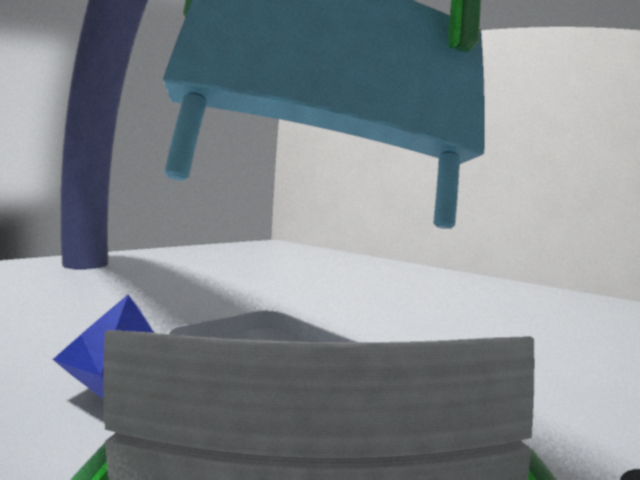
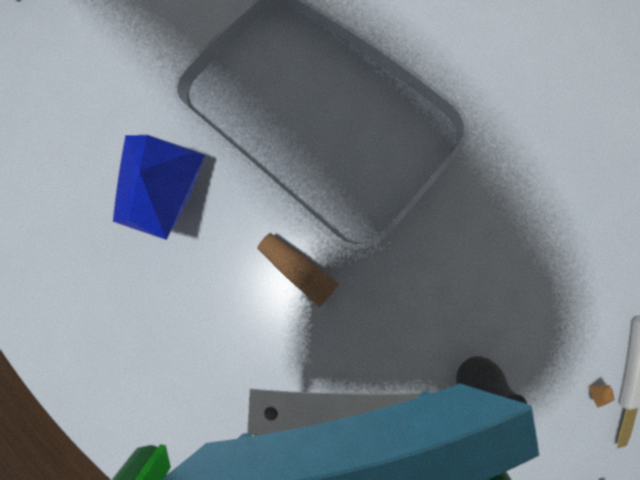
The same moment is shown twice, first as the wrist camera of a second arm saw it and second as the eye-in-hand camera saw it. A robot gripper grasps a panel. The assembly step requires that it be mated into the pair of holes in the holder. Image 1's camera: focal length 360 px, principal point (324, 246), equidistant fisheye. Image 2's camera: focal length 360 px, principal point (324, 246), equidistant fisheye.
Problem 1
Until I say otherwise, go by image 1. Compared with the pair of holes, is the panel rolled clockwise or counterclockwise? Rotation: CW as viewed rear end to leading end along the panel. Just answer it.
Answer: counterclockwise

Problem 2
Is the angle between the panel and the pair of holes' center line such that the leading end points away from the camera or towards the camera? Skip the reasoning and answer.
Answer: away

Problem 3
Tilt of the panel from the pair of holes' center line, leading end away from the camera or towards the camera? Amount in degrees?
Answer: 10° away

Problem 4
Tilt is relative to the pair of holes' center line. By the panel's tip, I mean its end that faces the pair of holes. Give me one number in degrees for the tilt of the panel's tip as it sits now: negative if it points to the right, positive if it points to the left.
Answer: +7°
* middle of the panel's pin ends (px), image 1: (319, 202)
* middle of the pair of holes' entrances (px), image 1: (317, 342)
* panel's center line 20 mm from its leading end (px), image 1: (336, 91)
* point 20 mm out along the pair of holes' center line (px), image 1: (319, 212)
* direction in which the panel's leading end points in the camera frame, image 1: [-0.14, 0.99, -0.07]
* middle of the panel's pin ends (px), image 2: (336, 422)
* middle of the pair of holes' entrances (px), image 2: (343, 417)
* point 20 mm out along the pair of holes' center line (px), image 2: (336, 421)
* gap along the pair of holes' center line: 21.6 mm
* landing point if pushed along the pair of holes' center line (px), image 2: (343, 418)
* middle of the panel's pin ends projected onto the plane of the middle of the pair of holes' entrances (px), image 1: (317, 342)

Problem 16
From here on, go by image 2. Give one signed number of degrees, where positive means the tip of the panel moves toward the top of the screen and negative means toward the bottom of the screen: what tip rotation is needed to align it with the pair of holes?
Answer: -10

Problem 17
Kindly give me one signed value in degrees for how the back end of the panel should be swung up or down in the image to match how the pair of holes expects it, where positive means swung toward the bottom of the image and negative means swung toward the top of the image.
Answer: -10°
